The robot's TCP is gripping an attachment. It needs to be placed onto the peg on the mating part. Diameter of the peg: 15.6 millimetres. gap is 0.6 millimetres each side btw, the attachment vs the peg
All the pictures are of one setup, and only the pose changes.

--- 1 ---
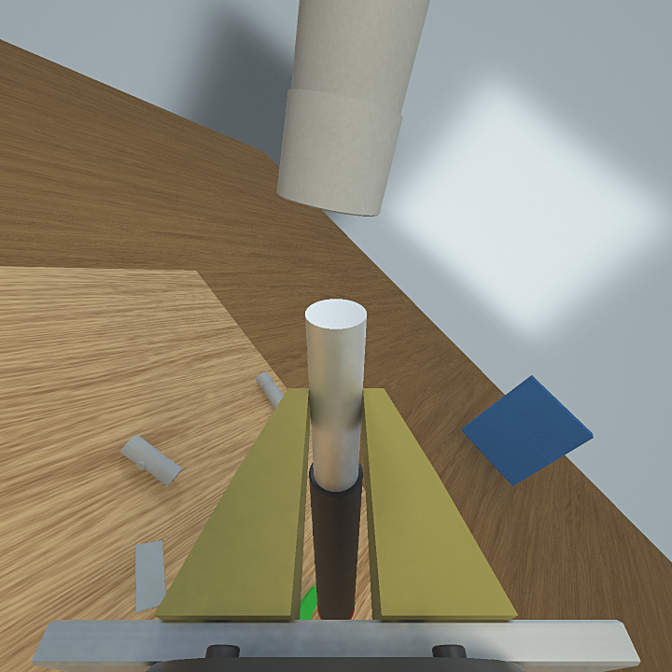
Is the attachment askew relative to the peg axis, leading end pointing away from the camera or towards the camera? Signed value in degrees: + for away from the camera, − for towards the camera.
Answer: -5.3
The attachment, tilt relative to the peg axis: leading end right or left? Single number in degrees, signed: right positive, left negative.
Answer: -11.1
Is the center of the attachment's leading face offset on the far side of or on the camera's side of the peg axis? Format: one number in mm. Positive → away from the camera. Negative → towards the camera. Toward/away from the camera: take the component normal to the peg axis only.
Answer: +1.5
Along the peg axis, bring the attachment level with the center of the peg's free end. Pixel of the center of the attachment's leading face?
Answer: [329, 310]
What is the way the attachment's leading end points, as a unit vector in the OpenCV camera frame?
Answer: [-0.19, 0.87, 0.45]

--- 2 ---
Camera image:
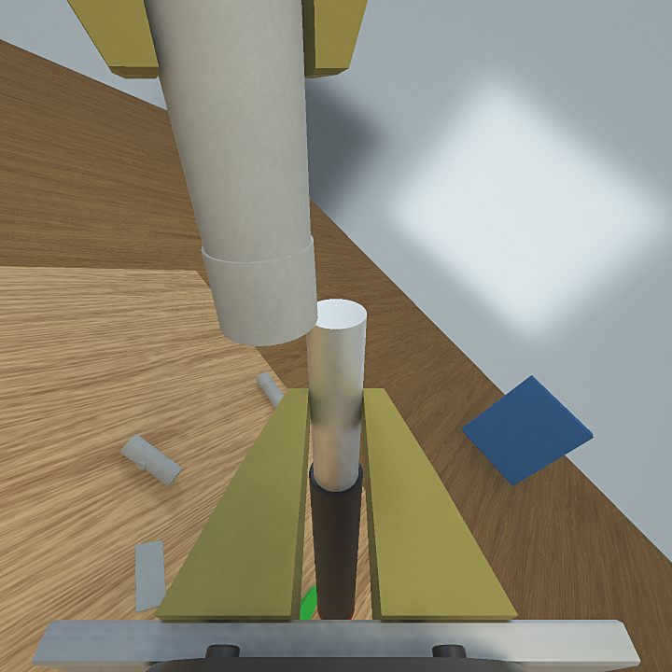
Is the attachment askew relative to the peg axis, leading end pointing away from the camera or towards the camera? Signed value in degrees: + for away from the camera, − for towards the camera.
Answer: +0.6
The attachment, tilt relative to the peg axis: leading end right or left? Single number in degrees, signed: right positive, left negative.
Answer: +1.4
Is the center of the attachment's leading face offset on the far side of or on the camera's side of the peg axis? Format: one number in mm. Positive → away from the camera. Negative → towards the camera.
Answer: -5.6
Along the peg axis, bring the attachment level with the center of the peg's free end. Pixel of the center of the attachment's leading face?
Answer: [270, 327]
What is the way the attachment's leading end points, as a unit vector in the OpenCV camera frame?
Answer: [0.02, 0.83, 0.55]
